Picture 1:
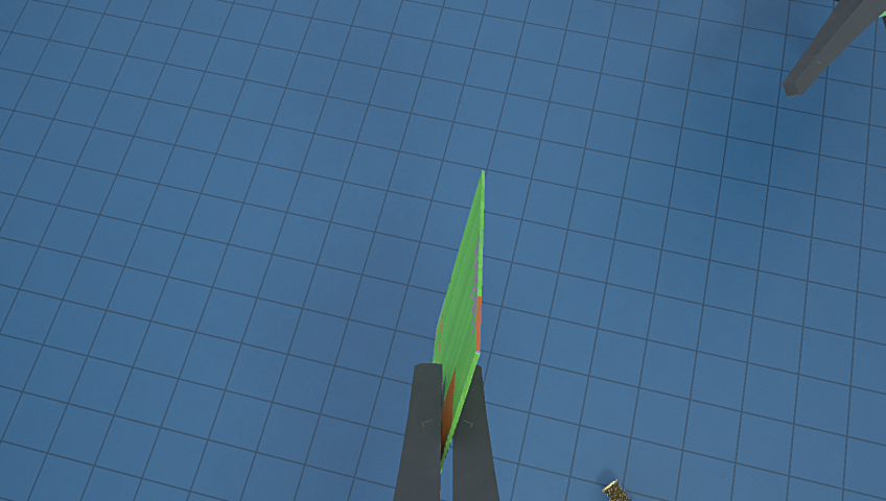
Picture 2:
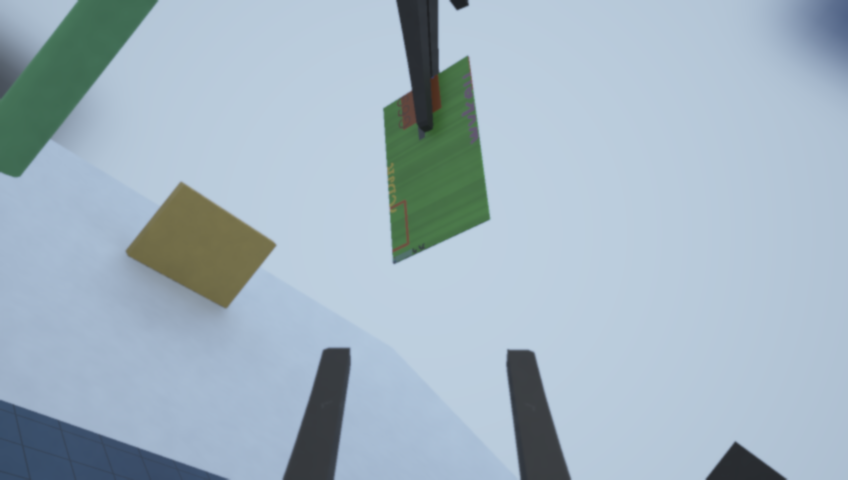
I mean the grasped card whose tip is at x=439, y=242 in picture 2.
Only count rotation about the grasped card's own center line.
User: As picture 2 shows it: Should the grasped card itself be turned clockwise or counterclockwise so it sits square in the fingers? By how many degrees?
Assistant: 13° clockwise
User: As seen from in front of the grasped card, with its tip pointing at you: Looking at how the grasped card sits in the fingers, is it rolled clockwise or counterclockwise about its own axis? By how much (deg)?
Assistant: 13° counterclockwise
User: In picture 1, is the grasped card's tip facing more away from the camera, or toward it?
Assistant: Away
